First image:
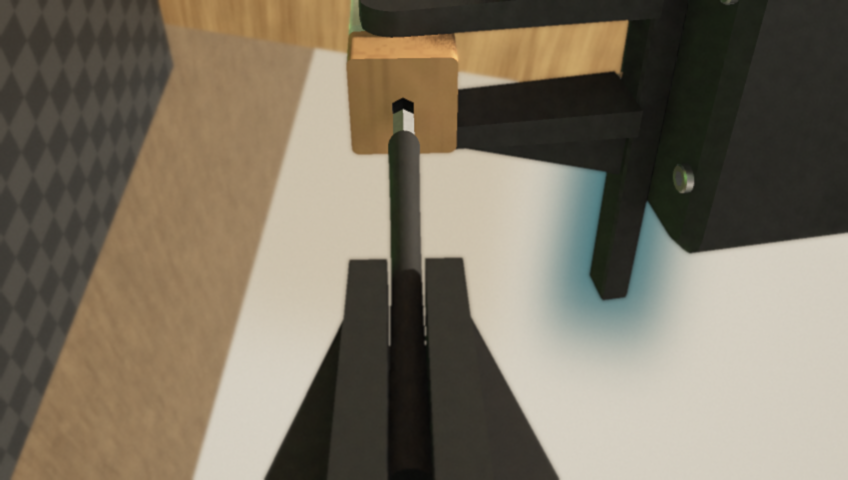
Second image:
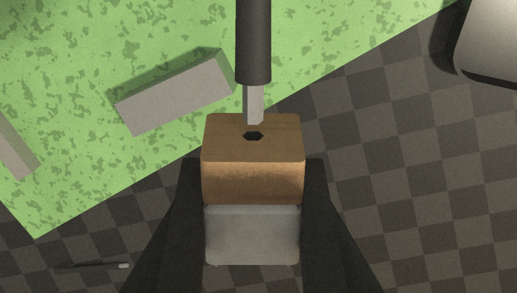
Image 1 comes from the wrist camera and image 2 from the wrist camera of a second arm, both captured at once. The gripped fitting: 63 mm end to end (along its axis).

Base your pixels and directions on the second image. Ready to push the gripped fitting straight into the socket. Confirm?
Yes. It's lined up and straight, so guide it straight in.

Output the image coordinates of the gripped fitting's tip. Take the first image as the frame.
(403, 119)

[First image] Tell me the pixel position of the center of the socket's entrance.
(403, 108)

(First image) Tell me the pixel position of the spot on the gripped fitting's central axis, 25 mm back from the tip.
(405, 227)

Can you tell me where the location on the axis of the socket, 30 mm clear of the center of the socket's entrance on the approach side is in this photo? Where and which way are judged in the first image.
(405, 237)

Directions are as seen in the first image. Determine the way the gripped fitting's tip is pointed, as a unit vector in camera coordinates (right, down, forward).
[-0.03, -0.65, 0.76]

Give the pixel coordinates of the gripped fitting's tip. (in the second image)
(252, 120)

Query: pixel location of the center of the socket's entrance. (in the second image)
(252, 135)

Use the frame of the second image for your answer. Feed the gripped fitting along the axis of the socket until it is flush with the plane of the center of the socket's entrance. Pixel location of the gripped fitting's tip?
(252, 135)

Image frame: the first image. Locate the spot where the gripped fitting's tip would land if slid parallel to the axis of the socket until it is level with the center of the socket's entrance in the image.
(403, 108)
